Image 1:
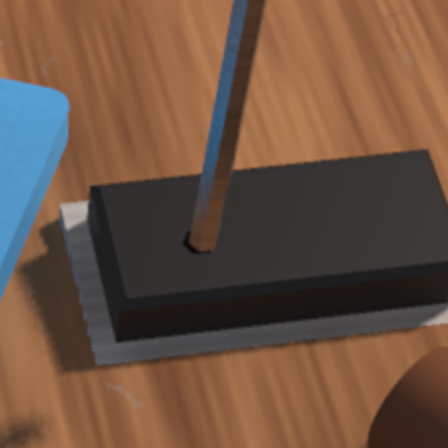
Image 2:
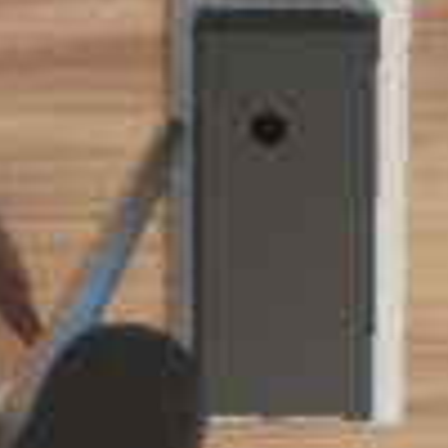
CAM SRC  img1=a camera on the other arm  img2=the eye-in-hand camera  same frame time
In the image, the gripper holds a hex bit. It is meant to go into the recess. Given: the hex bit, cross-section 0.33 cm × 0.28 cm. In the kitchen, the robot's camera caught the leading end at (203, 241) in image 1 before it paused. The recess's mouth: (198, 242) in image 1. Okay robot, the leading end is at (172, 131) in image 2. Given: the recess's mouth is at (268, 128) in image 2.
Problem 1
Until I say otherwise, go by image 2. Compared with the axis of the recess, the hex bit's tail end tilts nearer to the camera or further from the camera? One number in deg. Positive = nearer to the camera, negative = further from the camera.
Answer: -1
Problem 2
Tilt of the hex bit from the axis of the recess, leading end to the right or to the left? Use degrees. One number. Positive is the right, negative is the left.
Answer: 2
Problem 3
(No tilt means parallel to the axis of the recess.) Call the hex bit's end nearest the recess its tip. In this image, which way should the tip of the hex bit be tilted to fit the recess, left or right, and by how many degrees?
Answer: Left, 2 degrees
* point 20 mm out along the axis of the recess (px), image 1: (219, 121)
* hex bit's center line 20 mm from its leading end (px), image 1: (228, 116)
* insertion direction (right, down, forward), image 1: [-0.03, 0.52, 0.85]
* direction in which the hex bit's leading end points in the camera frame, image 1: [-0.04, 0.49, 0.87]
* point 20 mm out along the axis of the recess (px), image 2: (255, 186)
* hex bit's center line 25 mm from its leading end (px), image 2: (131, 210)
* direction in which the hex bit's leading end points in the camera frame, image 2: [0.09, -0.20, 0.98]
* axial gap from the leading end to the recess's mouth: 10.9 mm
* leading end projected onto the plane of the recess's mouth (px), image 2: (183, 103)
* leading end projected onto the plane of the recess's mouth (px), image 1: (193, 302)
